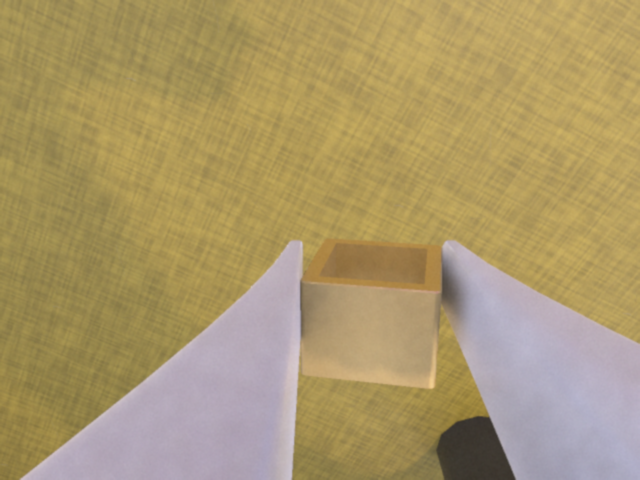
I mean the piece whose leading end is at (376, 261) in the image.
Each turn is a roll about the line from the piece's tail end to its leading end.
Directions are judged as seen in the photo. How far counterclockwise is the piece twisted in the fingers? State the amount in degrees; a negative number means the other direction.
-11.4
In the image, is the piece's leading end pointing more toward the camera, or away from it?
Toward
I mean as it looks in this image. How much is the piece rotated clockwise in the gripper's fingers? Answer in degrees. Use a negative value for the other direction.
11.4
